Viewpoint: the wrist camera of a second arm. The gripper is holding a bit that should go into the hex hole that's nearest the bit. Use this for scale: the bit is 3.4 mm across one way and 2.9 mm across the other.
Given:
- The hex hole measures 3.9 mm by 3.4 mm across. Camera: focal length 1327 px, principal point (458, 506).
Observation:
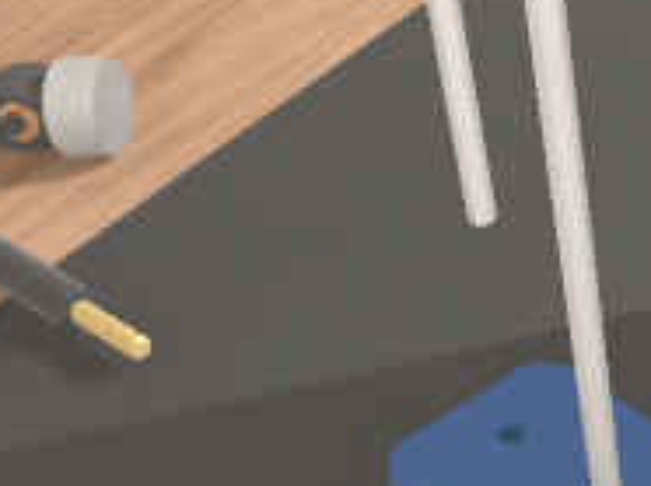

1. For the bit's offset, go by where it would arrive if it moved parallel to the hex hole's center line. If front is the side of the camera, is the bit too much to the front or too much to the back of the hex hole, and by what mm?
Too much to the back, 9.5 mm.
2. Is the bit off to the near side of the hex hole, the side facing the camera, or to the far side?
far
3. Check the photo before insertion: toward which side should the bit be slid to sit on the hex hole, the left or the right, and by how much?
The left, 1.4 mm
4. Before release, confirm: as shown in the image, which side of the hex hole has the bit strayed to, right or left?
Right
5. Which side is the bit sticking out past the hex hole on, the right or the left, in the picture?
right
